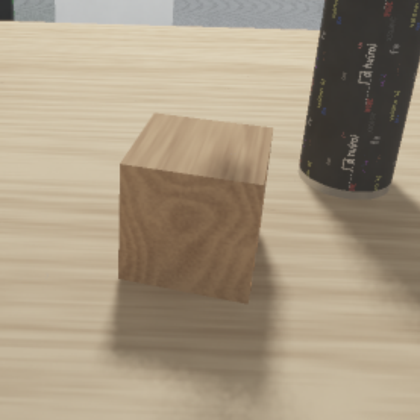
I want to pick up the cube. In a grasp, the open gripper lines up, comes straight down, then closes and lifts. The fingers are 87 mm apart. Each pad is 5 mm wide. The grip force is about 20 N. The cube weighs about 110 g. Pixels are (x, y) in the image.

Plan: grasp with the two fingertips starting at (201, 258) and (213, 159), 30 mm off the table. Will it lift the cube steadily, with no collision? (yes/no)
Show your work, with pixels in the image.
Way in: clear.
The fingers overlap it by 28 mm from their tips.
Width at the pads: 57 mm
Once gripped, the pads press on it about 5° from head-on.
Weight: about 110 g
Center of mass: (197, 201), 5 mm horizontally from the middle of where it's gripped
The pads can hold that.
Answer: yes
